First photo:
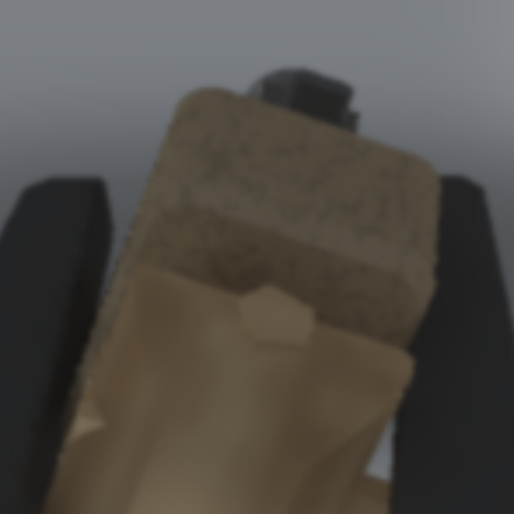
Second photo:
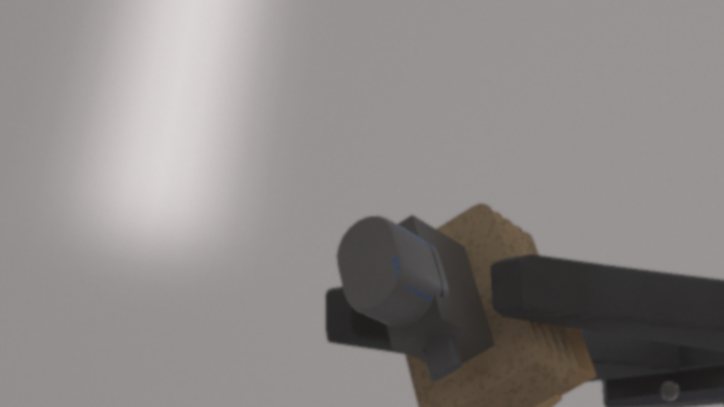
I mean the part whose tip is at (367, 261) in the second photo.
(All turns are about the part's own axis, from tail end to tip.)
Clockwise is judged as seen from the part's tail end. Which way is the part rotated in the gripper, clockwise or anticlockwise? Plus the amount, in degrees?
clockwise, 22°

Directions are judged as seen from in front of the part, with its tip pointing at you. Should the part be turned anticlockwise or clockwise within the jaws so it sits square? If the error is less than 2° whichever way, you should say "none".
clockwise
